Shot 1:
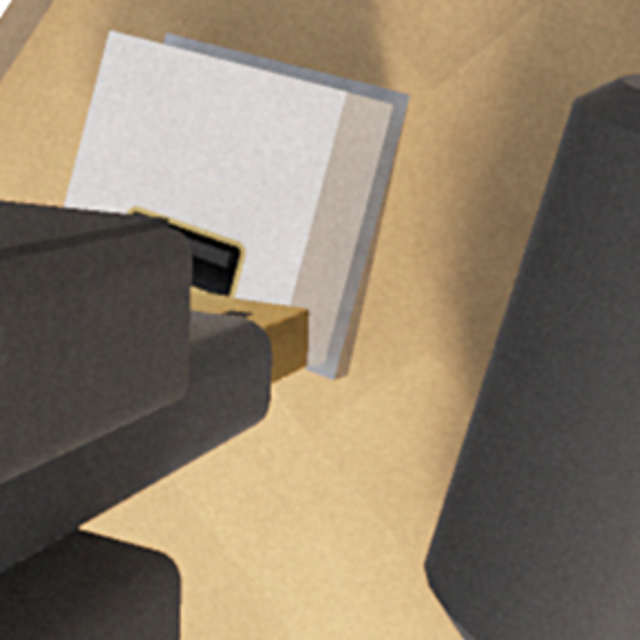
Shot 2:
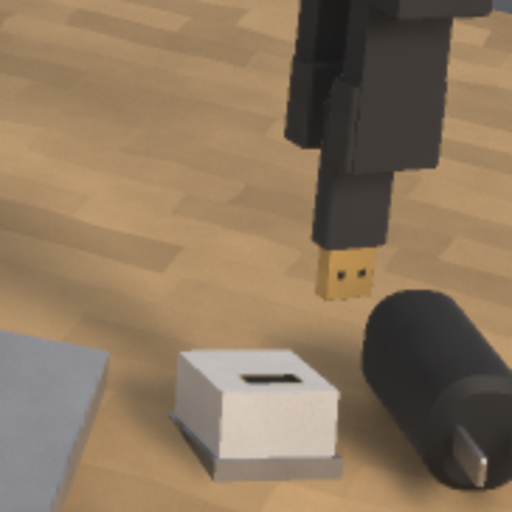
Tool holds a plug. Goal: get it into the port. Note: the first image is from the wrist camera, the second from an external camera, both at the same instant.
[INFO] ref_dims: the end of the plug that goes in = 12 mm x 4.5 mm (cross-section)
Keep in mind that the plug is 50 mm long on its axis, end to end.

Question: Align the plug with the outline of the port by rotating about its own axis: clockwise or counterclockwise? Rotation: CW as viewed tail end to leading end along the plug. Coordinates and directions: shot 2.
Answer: Clockwise
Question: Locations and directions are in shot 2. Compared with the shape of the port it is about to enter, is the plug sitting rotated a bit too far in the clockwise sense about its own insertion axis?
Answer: No
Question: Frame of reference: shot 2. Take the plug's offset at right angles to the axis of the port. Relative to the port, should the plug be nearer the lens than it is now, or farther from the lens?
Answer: Nearer
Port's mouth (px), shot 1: (179, 253)
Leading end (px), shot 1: (237, 326)
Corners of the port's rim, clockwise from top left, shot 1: (132, 209), (243, 248), (229, 301), (118, 259)
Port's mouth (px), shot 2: (271, 379)
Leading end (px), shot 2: (342, 295)
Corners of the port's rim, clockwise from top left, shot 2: (239, 375), (293, 374), (303, 382), (248, 383)
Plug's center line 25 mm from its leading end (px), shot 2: (354, 186)
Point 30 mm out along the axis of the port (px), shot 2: (279, 244)
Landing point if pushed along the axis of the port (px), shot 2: (337, 378)
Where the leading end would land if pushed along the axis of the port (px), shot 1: (321, 309)
